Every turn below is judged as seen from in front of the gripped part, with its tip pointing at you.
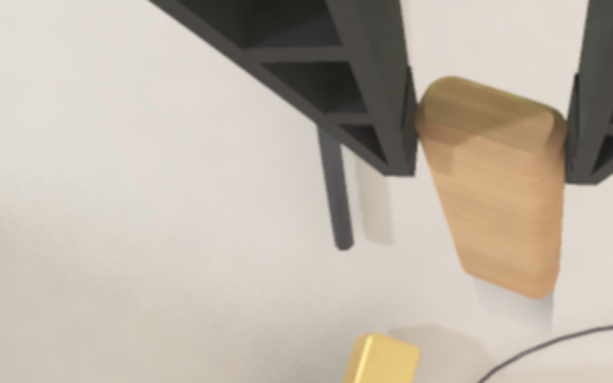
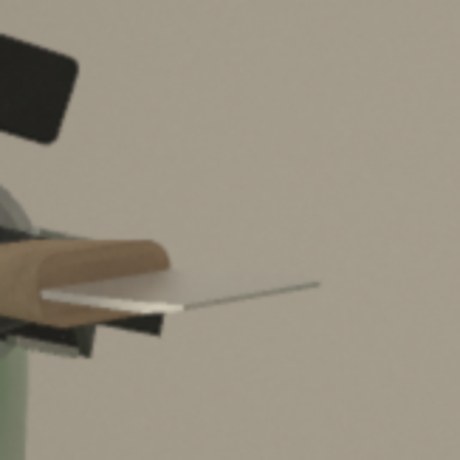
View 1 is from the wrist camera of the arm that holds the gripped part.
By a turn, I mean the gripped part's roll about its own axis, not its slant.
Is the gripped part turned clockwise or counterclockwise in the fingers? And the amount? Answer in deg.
Counterclockwise, 20 deg
